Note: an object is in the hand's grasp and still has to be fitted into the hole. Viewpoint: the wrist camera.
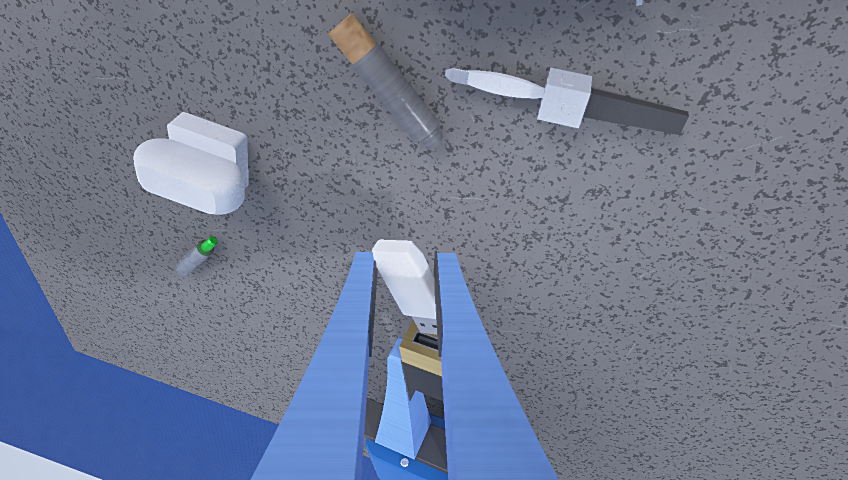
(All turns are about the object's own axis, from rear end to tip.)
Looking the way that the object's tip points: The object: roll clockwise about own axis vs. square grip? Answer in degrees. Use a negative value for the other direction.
+26
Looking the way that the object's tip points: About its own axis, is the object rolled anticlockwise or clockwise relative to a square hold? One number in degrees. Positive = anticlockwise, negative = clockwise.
-26
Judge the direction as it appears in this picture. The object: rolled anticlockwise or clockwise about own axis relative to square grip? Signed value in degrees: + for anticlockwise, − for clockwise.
-26
